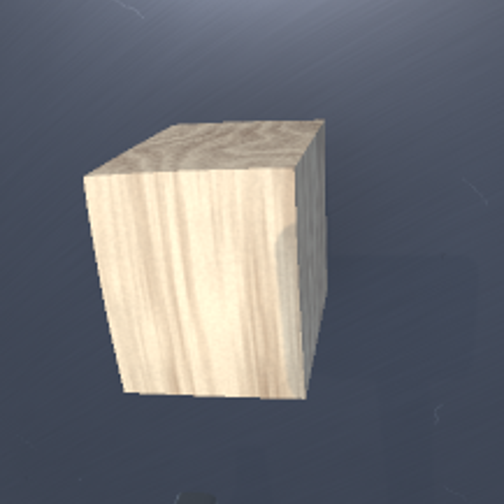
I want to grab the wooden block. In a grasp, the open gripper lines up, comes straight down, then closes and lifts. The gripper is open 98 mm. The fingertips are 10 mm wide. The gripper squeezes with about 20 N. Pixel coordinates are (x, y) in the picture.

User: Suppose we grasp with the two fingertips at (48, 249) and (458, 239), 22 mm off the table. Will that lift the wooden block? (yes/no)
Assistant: yes
